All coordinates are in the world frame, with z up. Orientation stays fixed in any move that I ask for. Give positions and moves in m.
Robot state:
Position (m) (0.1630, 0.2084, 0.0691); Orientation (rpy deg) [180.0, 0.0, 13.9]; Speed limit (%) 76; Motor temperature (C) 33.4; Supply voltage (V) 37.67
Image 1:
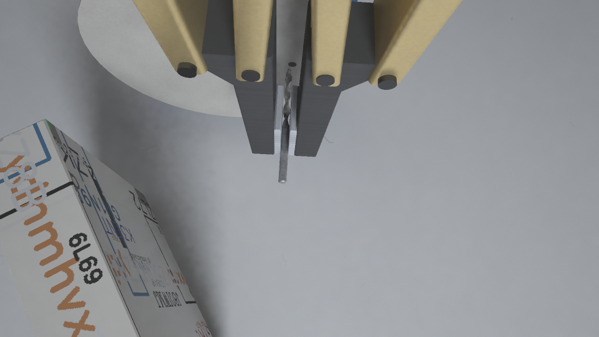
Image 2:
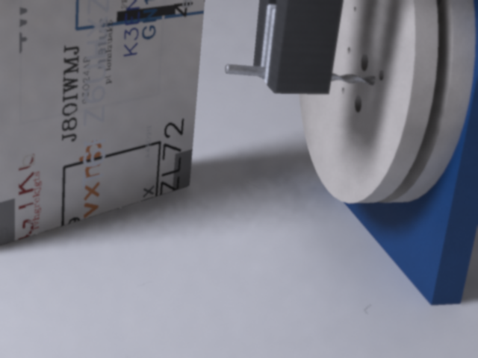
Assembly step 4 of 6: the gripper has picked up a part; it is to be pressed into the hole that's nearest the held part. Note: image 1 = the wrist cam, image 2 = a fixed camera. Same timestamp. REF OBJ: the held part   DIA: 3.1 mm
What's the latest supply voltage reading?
37.67 V
